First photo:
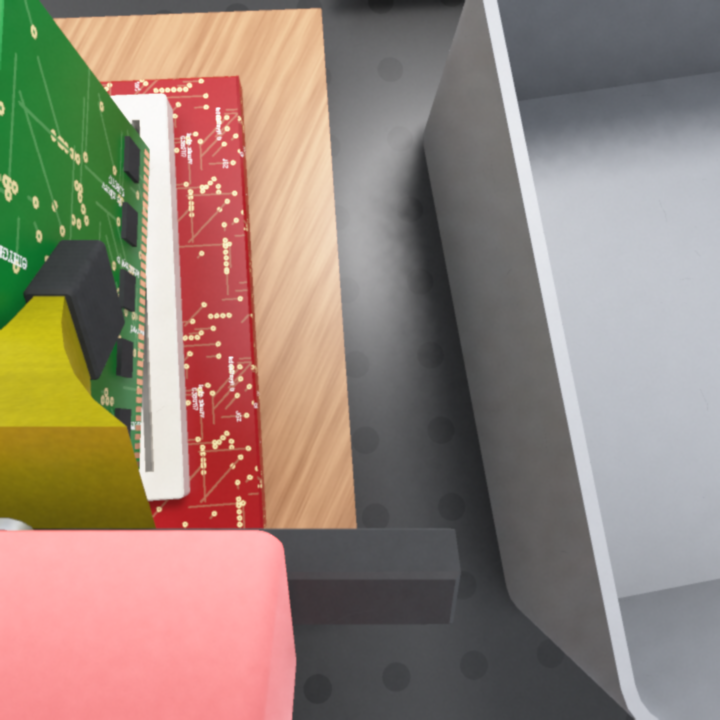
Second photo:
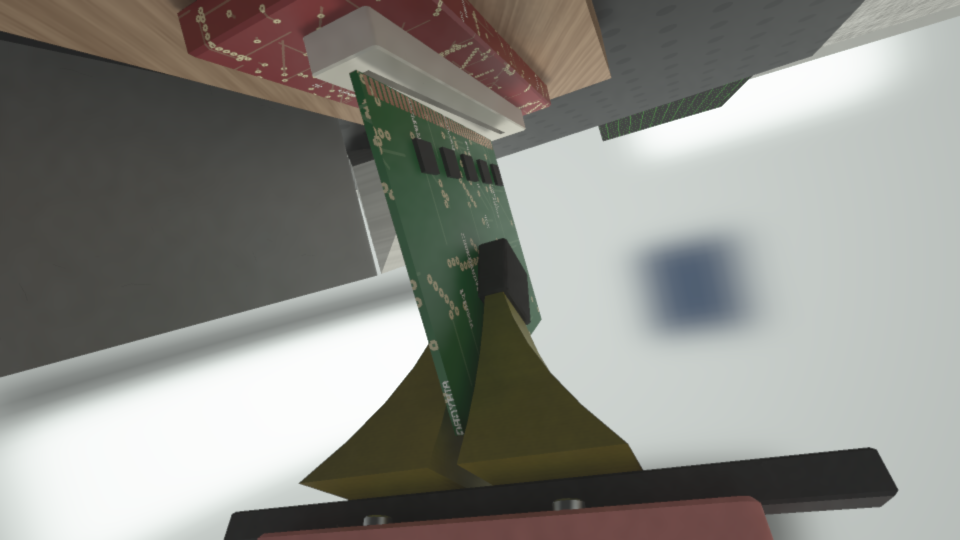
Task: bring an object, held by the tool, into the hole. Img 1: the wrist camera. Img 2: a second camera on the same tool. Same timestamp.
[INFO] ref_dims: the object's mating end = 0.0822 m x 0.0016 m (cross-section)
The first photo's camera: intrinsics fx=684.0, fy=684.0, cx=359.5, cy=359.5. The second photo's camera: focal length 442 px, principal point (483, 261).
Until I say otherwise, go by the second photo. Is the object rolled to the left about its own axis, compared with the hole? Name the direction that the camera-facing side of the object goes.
no
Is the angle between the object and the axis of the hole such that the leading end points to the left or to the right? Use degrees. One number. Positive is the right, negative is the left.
-2
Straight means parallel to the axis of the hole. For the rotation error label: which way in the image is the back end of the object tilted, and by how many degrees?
Right, 2°
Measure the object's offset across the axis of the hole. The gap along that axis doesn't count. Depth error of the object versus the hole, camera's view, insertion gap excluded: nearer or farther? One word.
nearer
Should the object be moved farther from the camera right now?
Yes
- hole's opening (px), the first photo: (142, 291)
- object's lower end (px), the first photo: (141, 325)
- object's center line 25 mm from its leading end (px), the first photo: (99, 305)
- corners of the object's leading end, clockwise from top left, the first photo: (143, 157), (150, 157), (138, 502), (131, 502)
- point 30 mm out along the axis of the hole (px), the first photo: (98, 259)
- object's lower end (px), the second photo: (444, 117)
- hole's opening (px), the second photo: (455, 112)
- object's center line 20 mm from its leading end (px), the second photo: (465, 192)
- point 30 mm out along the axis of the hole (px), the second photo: (481, 219)
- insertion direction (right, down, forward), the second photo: [-0.23, -0.97, -0.05]
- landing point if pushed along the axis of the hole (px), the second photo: (441, 106)
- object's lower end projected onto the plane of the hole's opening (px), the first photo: (144, 327)
